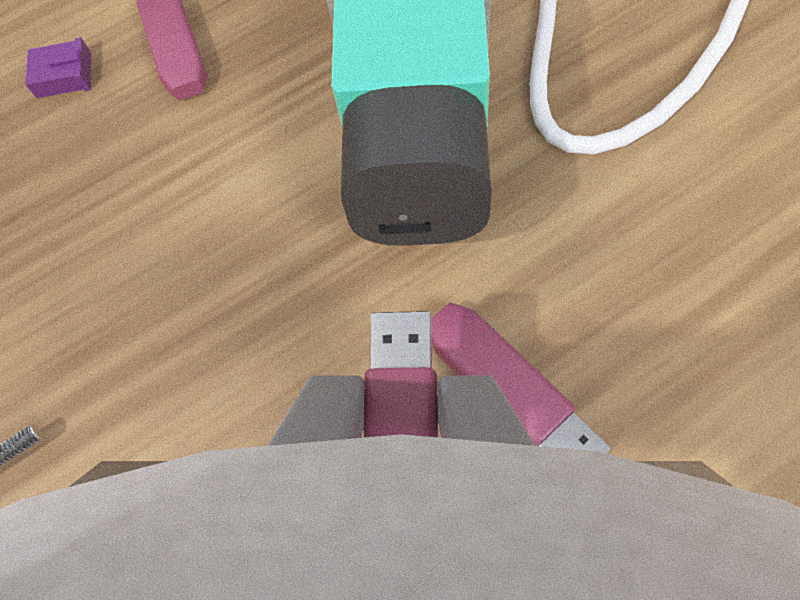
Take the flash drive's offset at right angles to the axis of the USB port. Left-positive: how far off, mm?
1.1 mm
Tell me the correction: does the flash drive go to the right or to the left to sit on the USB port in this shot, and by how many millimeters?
To the right, 1.1 millimeters
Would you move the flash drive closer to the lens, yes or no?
No
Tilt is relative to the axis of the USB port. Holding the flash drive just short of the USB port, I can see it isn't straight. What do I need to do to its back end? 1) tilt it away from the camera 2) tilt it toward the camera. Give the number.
2
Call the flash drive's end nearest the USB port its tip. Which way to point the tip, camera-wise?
Away from the camera.
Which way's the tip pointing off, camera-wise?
Toward the camera.
